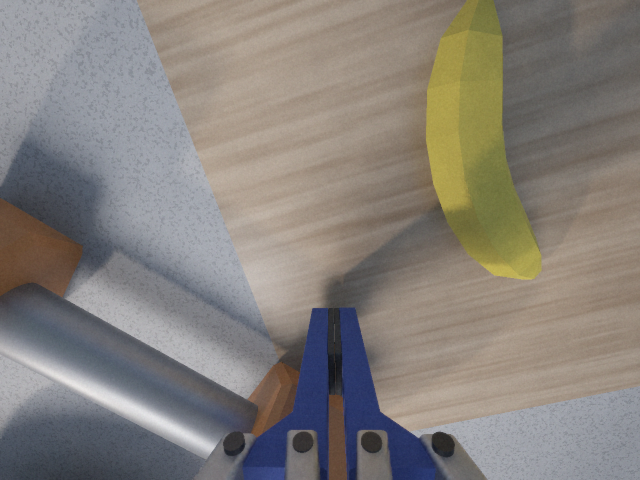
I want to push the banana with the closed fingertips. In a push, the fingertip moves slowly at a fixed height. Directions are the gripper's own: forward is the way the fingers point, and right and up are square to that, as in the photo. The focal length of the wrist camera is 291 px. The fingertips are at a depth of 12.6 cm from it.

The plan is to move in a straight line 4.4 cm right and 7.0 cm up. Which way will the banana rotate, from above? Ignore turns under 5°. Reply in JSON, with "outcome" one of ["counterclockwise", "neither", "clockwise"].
{"outcome": "clockwise"}
